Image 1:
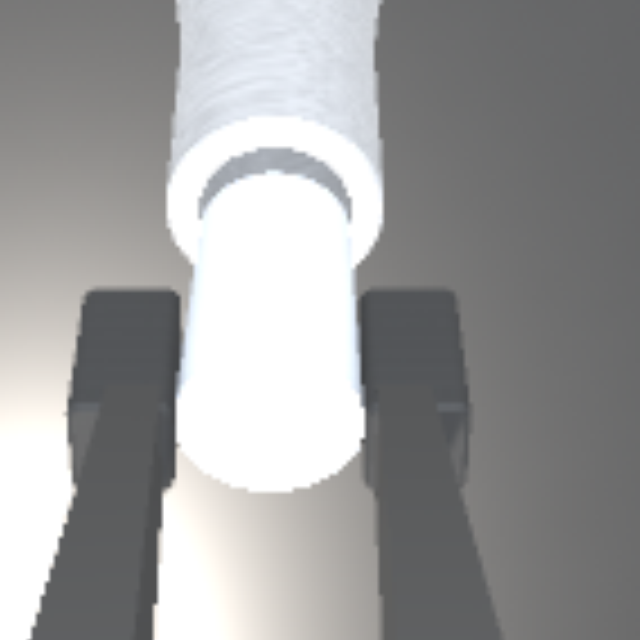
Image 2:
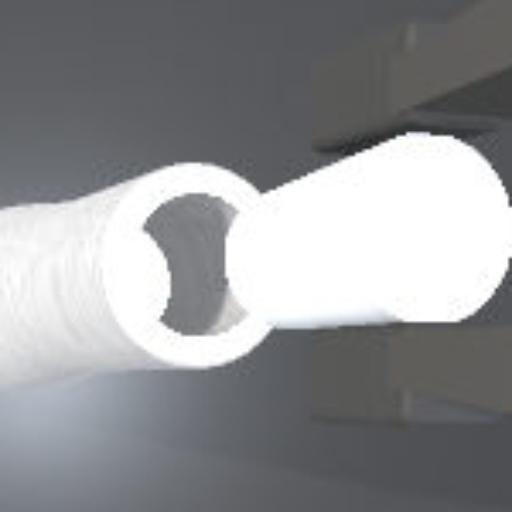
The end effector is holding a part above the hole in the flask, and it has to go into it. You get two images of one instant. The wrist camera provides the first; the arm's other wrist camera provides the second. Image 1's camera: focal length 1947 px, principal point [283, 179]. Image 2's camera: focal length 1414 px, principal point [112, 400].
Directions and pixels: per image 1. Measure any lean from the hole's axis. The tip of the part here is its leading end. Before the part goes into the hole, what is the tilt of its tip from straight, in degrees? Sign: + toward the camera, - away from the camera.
+2°
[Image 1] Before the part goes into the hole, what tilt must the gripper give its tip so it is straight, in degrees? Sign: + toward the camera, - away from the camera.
-2°
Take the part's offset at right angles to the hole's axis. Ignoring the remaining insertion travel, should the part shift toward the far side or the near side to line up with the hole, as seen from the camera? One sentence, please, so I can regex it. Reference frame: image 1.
It should shift toward the far side.
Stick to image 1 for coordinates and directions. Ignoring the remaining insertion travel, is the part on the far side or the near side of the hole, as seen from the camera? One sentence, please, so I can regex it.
It is on the near side.
